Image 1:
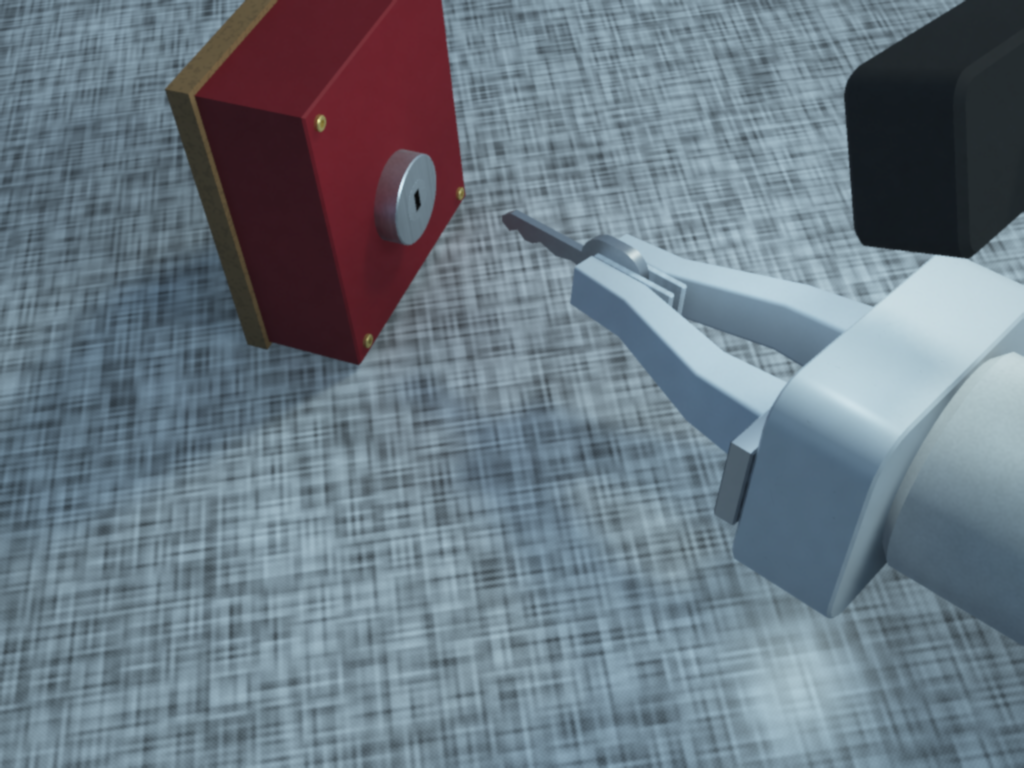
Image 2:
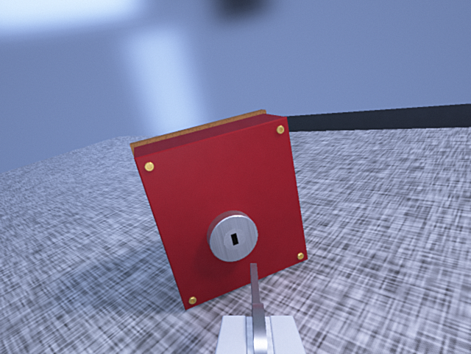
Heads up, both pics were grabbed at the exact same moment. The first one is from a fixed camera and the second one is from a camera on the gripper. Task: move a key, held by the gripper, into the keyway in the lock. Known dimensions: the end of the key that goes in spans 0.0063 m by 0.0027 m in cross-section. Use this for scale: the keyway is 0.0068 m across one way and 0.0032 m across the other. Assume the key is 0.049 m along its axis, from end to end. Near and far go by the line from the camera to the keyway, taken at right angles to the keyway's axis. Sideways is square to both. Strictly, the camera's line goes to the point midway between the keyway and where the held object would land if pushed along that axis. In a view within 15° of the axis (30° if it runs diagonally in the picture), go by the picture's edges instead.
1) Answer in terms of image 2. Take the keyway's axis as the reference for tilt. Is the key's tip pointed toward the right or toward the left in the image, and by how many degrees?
Toward the right, 18°

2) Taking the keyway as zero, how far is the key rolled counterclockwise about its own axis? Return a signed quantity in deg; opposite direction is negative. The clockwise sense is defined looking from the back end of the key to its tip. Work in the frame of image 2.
-12
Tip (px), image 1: (505, 216)
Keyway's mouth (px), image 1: (417, 200)
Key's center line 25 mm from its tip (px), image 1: (573, 253)
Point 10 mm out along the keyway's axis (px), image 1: (448, 207)
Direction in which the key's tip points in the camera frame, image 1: [-0.75, -0.47, 0.47]
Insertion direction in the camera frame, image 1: [-0.93, -0.24, 0.29]
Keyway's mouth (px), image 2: (234, 239)
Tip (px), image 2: (253, 265)
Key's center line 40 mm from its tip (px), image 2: (258, 344)
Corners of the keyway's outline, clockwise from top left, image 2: (230, 234), (236, 232), (238, 243), (233, 245)
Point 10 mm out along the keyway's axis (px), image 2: (240, 248)
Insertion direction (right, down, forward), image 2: [-0.33, -0.25, 0.91]
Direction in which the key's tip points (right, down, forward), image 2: [0.00, -0.34, 0.94]
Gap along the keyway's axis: 27.8 mm
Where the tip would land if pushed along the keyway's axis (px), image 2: (234, 237)
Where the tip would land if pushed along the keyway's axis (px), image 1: (416, 197)
